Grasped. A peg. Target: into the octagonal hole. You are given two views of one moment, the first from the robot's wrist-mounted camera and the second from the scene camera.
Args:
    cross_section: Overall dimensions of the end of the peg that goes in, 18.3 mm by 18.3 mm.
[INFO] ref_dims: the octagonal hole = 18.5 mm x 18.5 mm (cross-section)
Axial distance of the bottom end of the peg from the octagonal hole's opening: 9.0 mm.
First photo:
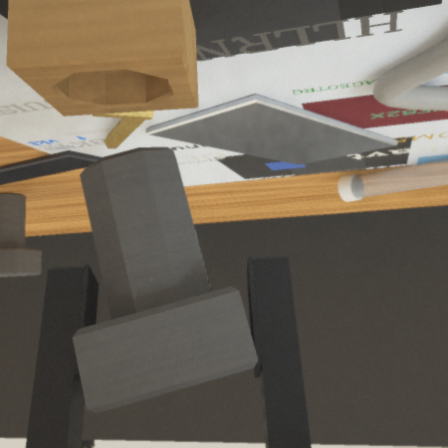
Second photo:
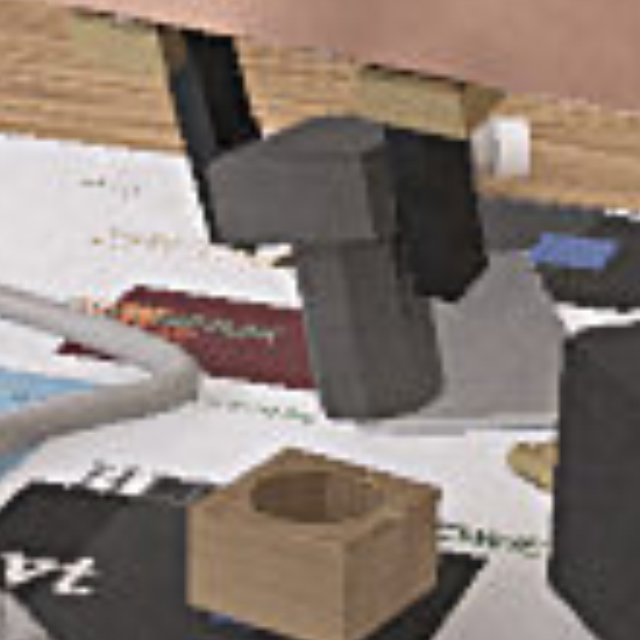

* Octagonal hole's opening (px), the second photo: (315, 494)
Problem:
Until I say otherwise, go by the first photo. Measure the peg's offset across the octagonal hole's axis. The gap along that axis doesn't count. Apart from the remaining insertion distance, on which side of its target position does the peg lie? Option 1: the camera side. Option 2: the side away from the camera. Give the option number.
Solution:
2
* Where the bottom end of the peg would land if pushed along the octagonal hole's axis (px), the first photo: (128, 117)
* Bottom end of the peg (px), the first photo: (128, 161)
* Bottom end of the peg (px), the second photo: (382, 404)
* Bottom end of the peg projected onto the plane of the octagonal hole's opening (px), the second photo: (380, 459)
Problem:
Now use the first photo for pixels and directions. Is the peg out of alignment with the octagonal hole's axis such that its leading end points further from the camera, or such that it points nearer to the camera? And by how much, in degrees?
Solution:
Further, 3°
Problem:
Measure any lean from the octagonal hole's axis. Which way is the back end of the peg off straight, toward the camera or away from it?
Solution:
Toward the camera, by 3°.
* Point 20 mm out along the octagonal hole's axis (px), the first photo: (115, 206)
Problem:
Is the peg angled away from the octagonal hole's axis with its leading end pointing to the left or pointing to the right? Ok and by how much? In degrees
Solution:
Left, 12°
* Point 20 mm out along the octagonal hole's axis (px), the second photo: (318, 367)
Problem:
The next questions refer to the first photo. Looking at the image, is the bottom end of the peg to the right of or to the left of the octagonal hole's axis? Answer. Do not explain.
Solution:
Right
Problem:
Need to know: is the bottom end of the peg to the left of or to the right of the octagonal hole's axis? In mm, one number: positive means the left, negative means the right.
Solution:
-2.4
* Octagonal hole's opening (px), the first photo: (114, 90)
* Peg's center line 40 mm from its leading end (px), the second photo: (337, 142)
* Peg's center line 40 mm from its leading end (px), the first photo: (179, 370)
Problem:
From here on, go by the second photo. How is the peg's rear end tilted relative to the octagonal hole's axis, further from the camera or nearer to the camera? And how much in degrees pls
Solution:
Further, 6°
